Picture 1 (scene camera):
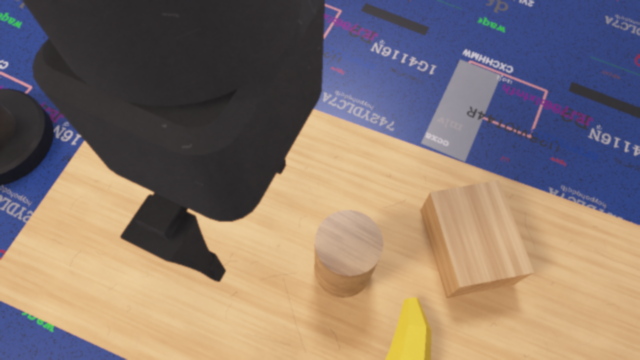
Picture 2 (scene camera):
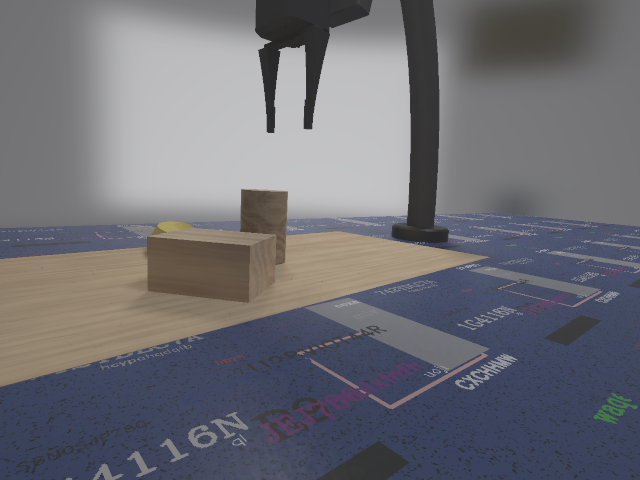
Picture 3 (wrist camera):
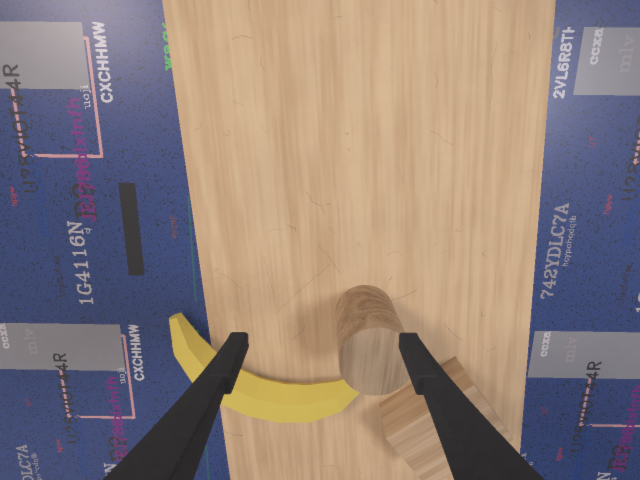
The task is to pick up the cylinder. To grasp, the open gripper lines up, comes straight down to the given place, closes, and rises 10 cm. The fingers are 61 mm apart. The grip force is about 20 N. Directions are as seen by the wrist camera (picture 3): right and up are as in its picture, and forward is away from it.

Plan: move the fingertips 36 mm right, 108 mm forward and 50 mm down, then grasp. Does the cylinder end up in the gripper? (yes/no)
no

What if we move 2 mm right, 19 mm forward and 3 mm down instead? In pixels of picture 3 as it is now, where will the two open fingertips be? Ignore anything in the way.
(262, 336) and (395, 336)

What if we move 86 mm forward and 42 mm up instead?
(274, 238) and (370, 238)

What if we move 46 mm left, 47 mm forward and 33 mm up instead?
(178, 254) and (293, 254)

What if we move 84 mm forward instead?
(274, 304) and (370, 304)
